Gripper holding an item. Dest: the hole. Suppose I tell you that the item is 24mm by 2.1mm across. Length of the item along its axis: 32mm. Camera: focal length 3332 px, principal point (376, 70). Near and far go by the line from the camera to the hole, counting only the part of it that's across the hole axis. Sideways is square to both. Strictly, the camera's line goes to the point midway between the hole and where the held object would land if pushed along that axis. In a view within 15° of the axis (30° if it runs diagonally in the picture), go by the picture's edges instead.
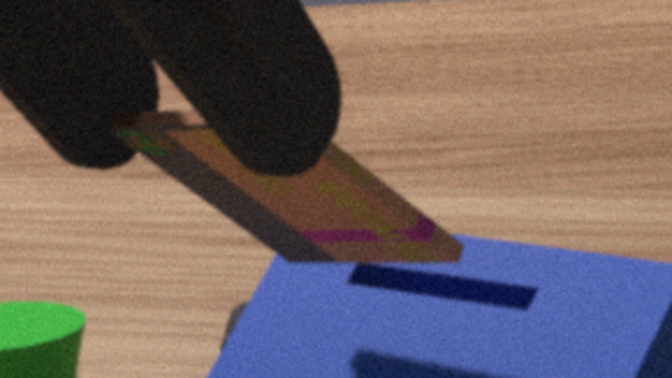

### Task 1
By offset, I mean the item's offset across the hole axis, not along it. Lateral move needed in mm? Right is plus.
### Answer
3.7 mm
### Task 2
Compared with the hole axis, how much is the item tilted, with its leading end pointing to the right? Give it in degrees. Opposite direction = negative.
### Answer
12
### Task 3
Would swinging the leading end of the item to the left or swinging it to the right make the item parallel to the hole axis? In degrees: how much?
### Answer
12 deg left
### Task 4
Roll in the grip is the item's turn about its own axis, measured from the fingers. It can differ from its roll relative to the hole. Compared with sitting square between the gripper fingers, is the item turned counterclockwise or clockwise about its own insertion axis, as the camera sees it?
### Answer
Counterclockwise
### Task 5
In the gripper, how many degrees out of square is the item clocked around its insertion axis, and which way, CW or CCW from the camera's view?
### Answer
3° CCW
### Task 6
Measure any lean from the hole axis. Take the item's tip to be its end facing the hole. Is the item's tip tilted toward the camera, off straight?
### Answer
No.
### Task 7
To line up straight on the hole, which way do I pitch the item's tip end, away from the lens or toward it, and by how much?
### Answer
Toward the lens, 2°
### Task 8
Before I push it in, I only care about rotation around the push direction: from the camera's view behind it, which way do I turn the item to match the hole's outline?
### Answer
Clockwise
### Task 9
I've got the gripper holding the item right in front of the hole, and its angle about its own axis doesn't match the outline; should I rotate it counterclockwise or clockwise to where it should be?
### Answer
Rotate it 4° clockwise.
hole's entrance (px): (440, 285)
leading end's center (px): (376, 255)
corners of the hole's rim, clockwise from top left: (357, 261), (539, 287), (527, 310), (345, 283)
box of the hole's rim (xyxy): [345, 261, 539, 310]
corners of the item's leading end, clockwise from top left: (296, 247), (465, 245), (460, 263), (291, 264)
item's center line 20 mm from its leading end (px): (265, 171)
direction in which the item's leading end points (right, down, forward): [0.58, 0.48, 0.66]
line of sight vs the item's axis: 47 deg
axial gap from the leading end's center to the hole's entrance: 8.9 mm
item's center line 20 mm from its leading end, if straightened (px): (293, 141)
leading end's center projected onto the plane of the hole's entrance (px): (411, 303)
